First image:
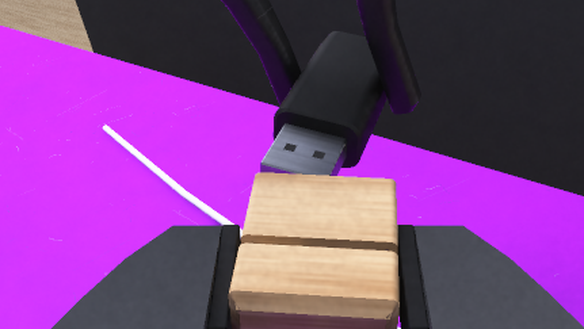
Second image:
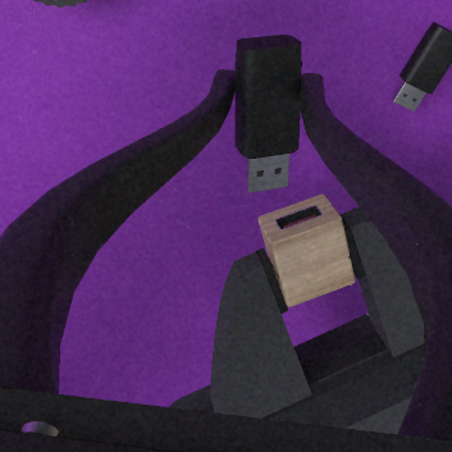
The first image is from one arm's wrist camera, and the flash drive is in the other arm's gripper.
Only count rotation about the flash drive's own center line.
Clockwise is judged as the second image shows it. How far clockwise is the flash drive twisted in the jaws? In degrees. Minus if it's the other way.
-23.5
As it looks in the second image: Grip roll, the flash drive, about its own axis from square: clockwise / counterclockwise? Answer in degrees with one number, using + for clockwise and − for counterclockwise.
-23.5
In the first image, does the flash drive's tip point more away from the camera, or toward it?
toward
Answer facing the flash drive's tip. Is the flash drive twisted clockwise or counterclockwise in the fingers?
clockwise
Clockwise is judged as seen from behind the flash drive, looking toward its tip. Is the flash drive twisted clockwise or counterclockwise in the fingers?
counterclockwise
